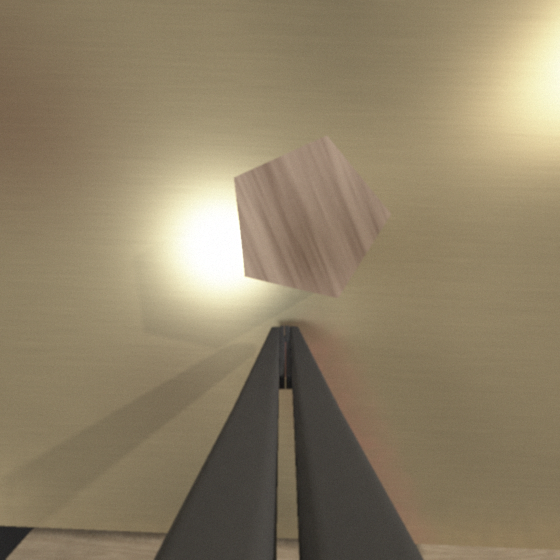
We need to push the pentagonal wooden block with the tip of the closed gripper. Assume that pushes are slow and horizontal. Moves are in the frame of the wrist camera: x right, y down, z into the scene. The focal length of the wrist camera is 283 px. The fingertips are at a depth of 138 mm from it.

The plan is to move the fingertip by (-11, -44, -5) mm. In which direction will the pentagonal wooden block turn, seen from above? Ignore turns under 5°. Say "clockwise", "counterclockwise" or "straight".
clockwise
